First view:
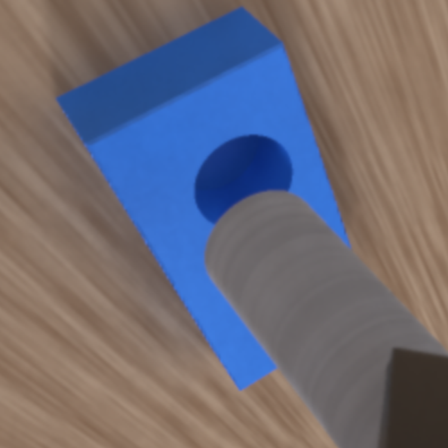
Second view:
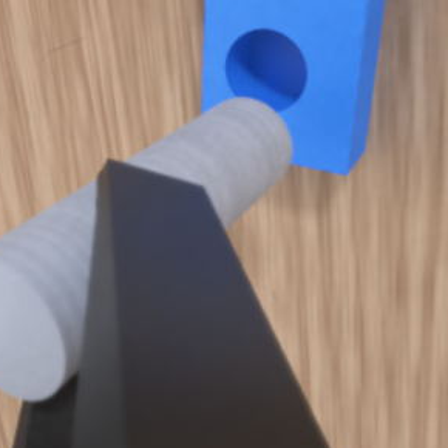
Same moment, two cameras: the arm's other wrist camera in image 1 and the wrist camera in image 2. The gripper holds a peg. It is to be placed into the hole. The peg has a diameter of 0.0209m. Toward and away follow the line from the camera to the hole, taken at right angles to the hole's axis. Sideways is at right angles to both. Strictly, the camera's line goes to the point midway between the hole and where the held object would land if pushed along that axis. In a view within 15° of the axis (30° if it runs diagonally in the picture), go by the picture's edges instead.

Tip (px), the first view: [261, 244]
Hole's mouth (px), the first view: [245, 183]
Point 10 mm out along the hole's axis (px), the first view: [267, 209]
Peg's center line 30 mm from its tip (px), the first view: [354, 353]
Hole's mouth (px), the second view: [264, 71]
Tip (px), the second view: [245, 144]
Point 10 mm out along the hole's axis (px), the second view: [248, 82]
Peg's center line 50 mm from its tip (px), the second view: [117, 242]
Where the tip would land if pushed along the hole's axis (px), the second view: [288, 107]
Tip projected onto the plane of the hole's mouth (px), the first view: [200, 168]
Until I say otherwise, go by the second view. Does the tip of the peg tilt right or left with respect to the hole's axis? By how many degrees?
Right, 1.3°
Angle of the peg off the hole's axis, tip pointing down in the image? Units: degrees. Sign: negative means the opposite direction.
1.4
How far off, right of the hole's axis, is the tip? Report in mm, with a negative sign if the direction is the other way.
6.8
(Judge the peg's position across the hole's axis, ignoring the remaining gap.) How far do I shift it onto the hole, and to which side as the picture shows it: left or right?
6.8 mm to the left
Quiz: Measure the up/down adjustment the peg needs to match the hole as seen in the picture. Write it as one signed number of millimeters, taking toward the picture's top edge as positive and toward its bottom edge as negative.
+8.0 mm
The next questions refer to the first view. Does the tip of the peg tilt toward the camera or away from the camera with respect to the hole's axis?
Toward
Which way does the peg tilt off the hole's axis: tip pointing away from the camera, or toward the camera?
Toward
